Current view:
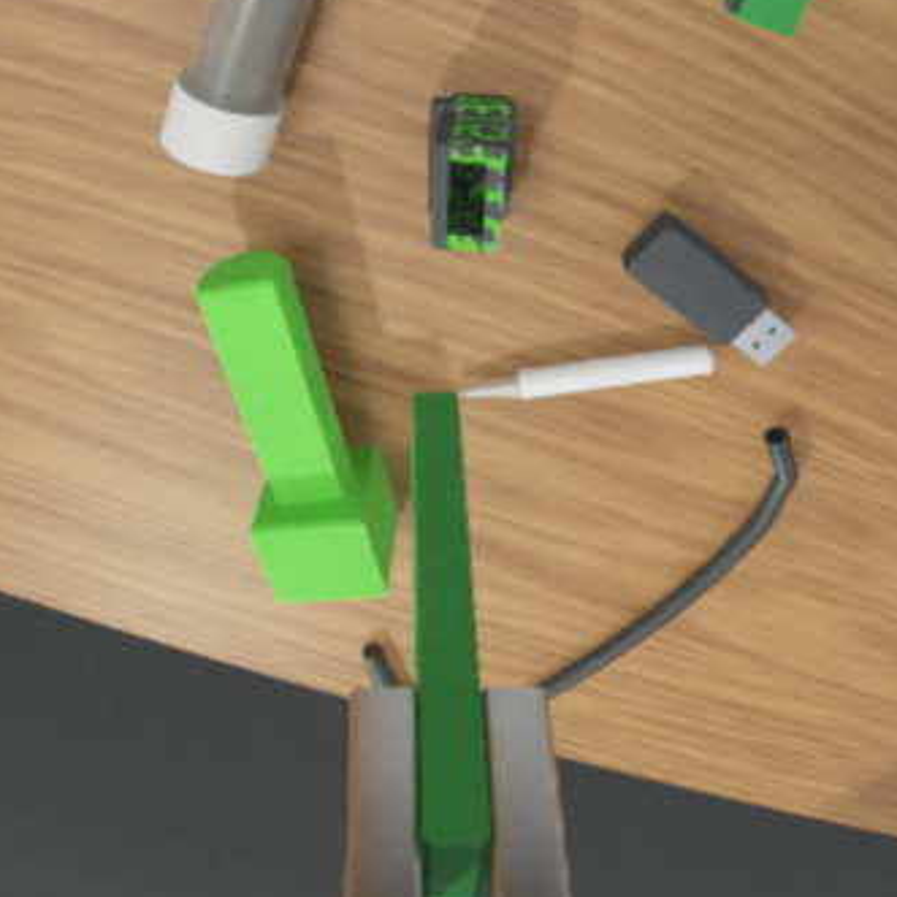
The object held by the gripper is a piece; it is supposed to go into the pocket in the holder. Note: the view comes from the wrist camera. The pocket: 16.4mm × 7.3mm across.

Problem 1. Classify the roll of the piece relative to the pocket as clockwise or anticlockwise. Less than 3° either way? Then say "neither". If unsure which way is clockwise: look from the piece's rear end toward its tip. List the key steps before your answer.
Across its tip, its midline runs from (418, 435) to (449, 435)
Matched to the pocket, that would run from (418, 435) to (449, 435)
So it's rolled about 0°
Answer: neither
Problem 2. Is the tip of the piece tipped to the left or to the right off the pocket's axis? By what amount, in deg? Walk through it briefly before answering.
Tip at (434, 435)
50 mm back along its center line: (448, 774)
If it were straight, that would be at (390, 777)
The difference has a component of 56.8 px to the right
At about 10.85 px/mm, that's 56.8 / 10.85 = 5.2 mm
Its rear end leans asin(5.2 / 50) = 6° that way, so its tip points to the left
Answer: 6° left
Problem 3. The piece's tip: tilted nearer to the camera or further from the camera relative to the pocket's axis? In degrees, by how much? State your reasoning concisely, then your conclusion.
If it were straight, the piece would be seen about 39° from end-on
It's seen about 38° from end-on
Its rear end leans 39 - 38 = 1° nearer to the camera, so its tip points further from the camera
Answer: 1° further
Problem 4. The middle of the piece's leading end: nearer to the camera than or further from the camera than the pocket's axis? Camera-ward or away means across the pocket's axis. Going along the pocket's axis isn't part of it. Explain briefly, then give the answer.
Tip at (434, 435), pocket at (466, 199)
Gap along the axis ≈ 79.1 mm
Pushed straight in, it lands at (465, 176)
Its miss has a component of 22.5 px nearer to the camera
Scale that way ≈ 4.64 px/mm
Offset = 22.5 / 4.64 = 4.8 mm
Answer: nearer
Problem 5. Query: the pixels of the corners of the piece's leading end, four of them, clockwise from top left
(419, 393), (451, 393), (447, 474), (417, 474)
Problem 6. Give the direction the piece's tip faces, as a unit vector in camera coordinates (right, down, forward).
[0.00, -0.69, 0.73]
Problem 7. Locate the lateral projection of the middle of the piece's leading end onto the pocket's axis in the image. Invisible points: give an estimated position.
(436, 464)
